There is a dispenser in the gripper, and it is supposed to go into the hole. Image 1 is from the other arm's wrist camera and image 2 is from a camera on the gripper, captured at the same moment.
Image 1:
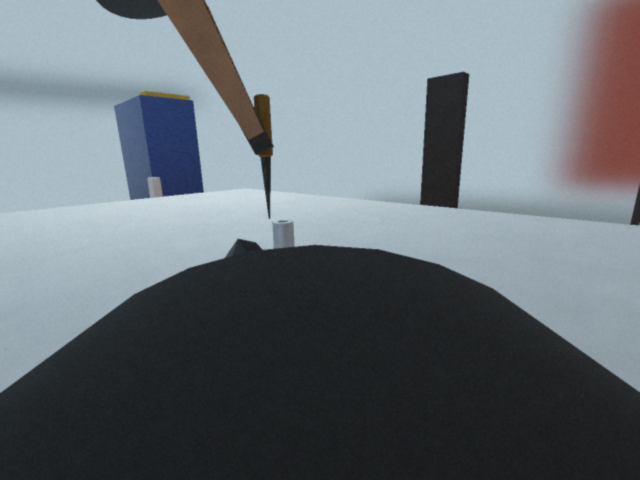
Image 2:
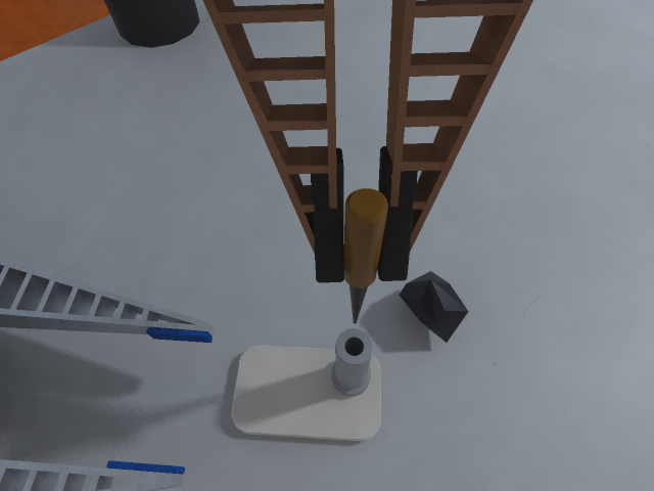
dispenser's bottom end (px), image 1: (269, 218)
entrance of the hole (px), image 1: (282, 221)
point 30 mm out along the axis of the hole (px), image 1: (280, 176)
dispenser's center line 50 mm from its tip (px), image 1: (264, 142)
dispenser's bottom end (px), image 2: (354, 322)
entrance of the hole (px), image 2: (354, 346)
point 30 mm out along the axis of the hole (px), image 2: (357, 317)
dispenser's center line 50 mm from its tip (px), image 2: (361, 260)
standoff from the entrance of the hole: 2.0 mm
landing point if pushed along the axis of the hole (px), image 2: (354, 324)
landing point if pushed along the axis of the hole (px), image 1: (269, 221)
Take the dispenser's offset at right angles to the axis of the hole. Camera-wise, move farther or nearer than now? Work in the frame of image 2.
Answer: Nearer
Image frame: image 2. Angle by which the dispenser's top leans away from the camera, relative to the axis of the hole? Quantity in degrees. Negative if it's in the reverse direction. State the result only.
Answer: 0
